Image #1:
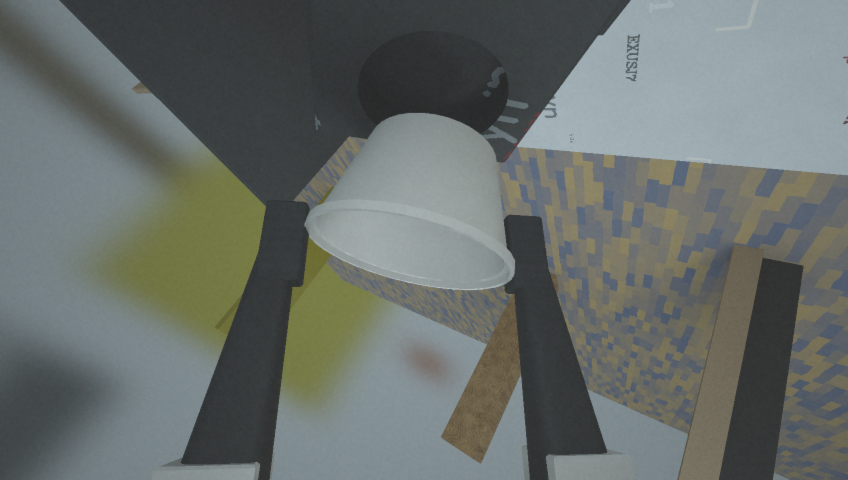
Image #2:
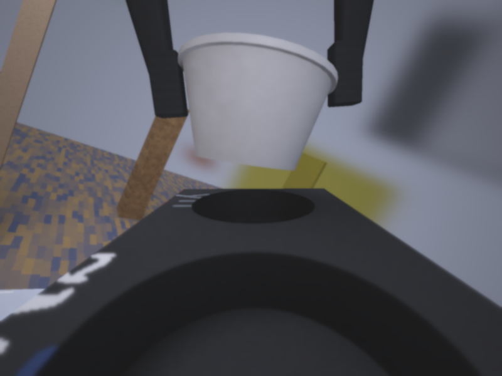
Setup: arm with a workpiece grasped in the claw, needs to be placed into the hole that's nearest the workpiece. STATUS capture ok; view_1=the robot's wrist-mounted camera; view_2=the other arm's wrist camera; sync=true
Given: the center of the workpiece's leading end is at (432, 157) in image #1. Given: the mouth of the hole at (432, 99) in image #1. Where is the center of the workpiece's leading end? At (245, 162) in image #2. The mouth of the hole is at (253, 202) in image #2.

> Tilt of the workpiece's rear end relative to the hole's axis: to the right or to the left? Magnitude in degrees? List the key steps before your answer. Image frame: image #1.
Leading end at (432, 157)
30 mm back along its center line: (408, 254)
If it were straight, that would be at (426, 255)
The difference has a component of 18.6 px to the left
At about 3.9 px/mm, that's 18.6 / 3.9 = 4.8 mm
Its rear end leans asin(4.8 / 30) = 9° that way, so its leading end points to the right
Answer: left, 9°
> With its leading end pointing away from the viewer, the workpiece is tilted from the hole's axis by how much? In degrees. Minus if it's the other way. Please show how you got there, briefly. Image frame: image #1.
If it were straight, the workpiece would be seen about 54° from end-on
It's seen about 57° from end-on
Its rear end leans 57 - 54 = 3° away from the viewer, so its leading end points toward the viewer
Answer: -3
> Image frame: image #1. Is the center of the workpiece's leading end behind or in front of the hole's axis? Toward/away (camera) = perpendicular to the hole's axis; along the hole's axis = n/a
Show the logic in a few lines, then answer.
Image #1: leading end at (432, 157), hole at (432, 99)
Image #2: leading end at (245, 162), hole at (253, 202)
Let g be the gap along the axis, d the offset away from image #1's camera, and s the offset to the right in image #1
s ≈ 1.0 mm
In image #1 it looks 15.4 mm out along the axis: 0.72 g + 0.69 d = 15.4
In image #2 it looks 14.6 mm out along the axis: 0.96 g + 0.26 d - 0.05 s = 14.6
Solving: g = 12.8 mm, d = 8.9 mm
Answer: behind
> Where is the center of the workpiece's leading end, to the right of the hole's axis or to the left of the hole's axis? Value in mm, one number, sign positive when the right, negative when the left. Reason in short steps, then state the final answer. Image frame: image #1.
Leading end at (432, 157), hole at (432, 99)
Gap along the axis ≈ 12.7 mm
Pushed straight in, it lands at (434, 121)
Its miss has a component of 3.4 px to the right
Scale that way ≈ 3.48 px/mm
Offset = 3.4 / 3.48 = 1.0 mm
Answer: 1.0
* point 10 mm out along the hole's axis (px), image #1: (430, 128)
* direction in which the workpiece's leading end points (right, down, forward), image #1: [0.22, -0.92, 0.34]
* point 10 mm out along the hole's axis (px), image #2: (253, 173)
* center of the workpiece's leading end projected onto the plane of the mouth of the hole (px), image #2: (245, 196)
